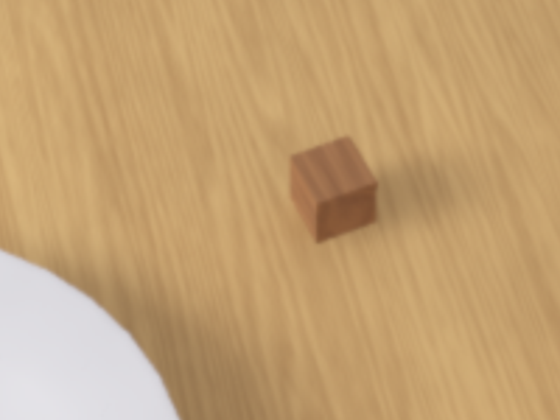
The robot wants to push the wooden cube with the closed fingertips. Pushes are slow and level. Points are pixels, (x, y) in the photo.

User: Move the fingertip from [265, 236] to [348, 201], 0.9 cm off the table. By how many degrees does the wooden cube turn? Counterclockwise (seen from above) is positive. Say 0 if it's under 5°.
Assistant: 47
